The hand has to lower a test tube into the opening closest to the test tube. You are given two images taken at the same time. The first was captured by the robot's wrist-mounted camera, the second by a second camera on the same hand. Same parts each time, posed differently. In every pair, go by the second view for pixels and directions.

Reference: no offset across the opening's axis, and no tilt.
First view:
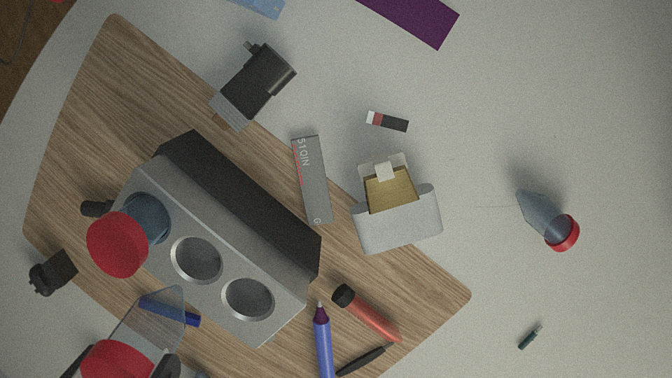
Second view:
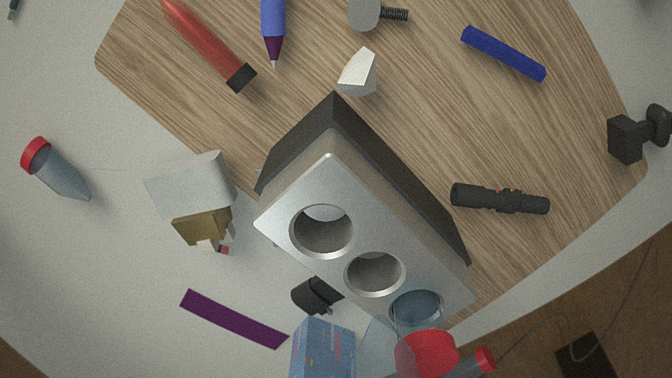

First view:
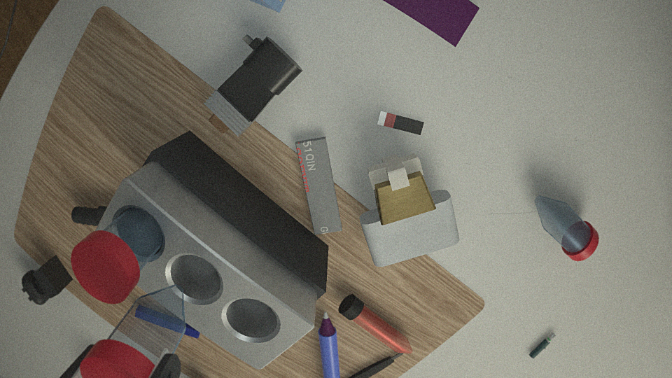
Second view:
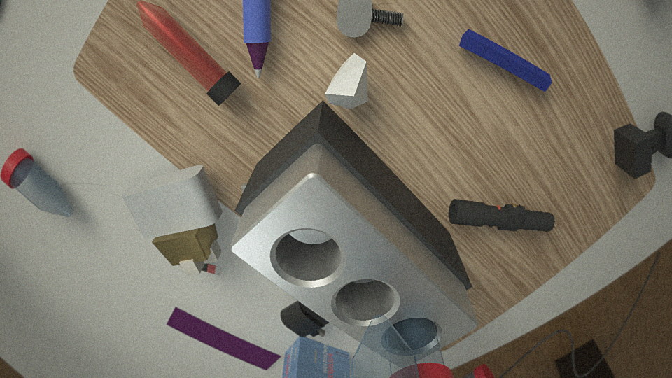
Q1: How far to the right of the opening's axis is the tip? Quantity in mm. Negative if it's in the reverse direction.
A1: 5.3
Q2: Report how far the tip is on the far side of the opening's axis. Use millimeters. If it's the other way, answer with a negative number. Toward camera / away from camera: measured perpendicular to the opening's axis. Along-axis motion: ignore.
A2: 1.0
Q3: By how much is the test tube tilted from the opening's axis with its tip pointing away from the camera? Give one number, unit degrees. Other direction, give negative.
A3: -1
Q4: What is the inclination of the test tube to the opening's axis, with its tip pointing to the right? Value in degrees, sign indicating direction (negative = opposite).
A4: 0
